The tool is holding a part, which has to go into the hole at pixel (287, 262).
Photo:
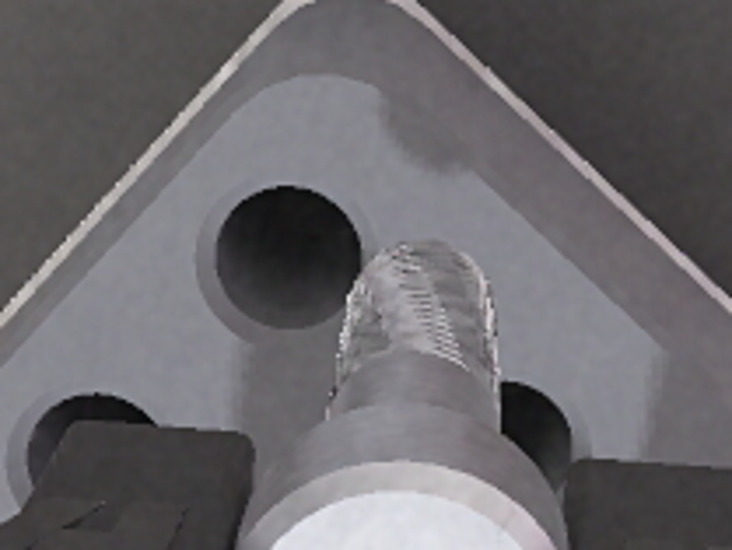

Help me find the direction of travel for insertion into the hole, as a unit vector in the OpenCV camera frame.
[-0.01, -0.31, 0.95]
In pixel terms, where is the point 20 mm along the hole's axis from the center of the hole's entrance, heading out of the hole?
x=267, y=322
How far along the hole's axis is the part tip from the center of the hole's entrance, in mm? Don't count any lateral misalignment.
Unclear when looking along the axis: about 0 to 19 mm. A side view would help.
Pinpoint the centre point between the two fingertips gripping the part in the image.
x=407, y=507
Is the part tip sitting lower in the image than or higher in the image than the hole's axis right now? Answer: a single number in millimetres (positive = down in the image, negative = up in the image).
+0.5
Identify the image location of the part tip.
x=422, y=308
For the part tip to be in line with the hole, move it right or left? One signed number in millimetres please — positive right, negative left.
-12.0
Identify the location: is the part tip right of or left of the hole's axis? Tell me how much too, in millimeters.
12.0 mm right
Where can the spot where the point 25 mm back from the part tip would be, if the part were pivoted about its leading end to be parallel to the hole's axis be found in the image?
x=415, y=399
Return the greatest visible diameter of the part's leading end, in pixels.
142
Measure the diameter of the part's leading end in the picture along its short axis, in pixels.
137
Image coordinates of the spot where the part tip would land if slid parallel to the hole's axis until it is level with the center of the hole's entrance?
x=425, y=268
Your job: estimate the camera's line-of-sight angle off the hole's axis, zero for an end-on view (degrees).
14
